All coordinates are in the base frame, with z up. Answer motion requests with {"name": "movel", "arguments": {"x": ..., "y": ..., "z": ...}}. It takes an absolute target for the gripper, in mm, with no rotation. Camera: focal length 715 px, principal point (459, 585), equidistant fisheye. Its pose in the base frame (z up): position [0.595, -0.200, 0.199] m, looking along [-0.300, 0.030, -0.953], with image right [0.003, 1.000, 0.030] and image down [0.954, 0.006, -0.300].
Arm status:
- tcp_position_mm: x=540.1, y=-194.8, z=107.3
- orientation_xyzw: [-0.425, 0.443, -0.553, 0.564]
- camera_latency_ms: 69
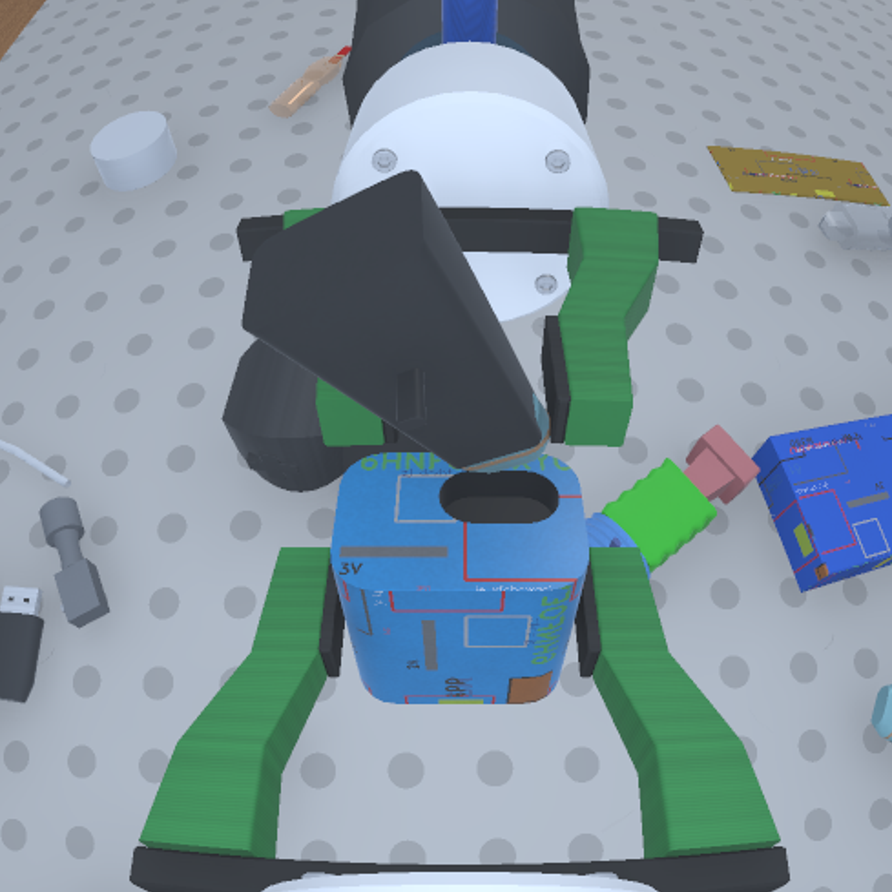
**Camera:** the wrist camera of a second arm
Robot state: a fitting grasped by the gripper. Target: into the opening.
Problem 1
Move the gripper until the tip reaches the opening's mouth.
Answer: {"name": "movel", "arguments": {"x": 546.7, "y": -196.5, "z": 103.1}}
